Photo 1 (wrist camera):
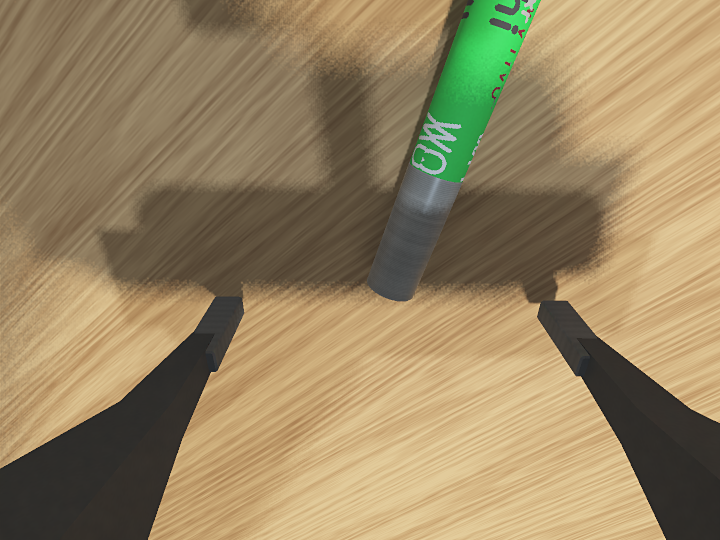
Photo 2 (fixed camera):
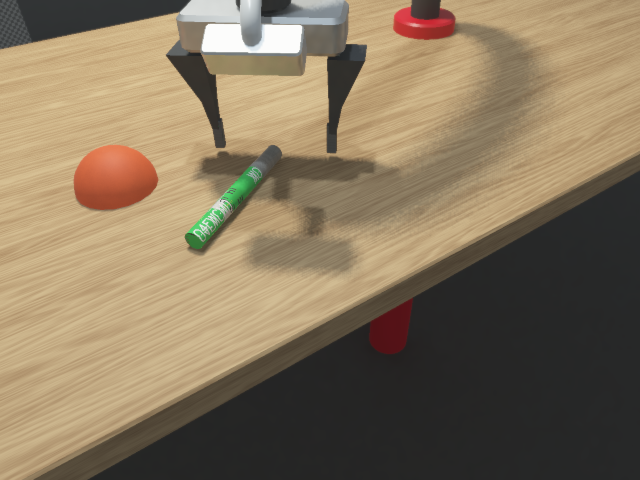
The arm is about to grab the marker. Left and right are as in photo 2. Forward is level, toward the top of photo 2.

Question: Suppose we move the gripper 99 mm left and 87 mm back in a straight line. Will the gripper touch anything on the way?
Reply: Yes
